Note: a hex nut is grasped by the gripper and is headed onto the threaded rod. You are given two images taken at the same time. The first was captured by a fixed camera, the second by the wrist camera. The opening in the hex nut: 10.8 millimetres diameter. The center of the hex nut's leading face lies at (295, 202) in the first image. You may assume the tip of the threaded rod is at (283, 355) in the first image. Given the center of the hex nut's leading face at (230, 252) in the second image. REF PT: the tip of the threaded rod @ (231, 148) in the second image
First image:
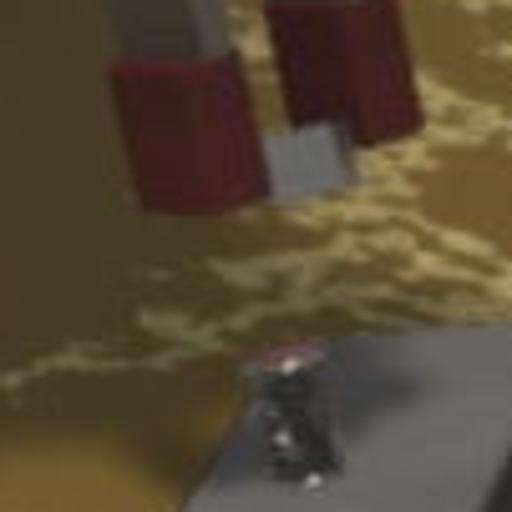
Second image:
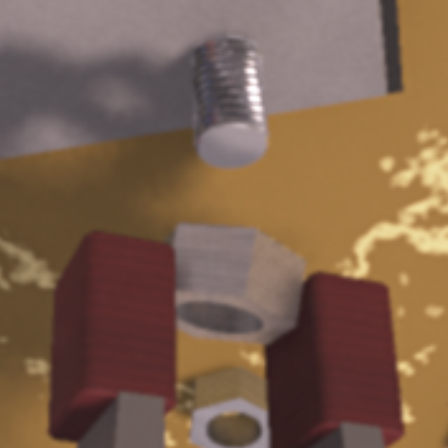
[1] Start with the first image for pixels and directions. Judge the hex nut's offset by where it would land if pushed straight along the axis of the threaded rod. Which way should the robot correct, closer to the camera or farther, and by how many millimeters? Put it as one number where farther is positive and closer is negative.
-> +1.1 mm
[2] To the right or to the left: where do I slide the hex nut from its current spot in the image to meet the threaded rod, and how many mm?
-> To the left, 5.2 mm
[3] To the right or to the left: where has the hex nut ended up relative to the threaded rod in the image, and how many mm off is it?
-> To the right, 5.2 mm
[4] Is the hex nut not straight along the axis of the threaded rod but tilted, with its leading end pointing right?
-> yes
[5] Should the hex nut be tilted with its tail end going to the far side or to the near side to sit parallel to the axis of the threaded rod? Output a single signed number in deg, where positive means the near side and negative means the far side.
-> 15
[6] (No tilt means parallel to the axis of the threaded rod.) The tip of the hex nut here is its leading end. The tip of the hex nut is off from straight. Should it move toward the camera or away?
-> away
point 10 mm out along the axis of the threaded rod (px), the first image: (268, 280)
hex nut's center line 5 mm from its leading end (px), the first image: (284, 163)
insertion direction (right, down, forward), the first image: [0.22, 0.96, 0.14]
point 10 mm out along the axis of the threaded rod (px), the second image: (235, 209)
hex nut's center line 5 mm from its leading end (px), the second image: (223, 290)
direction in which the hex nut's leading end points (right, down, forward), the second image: [0.19, -0.93, 0.31]
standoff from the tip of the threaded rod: 19.8 mm
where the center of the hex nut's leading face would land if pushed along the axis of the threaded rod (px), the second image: (222, 123)
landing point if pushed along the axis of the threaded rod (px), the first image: (325, 350)
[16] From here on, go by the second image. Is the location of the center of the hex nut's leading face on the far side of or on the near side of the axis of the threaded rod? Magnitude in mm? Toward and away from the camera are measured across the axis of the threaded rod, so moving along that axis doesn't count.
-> 5.3 mm to the near side
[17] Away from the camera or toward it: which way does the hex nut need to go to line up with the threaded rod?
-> away
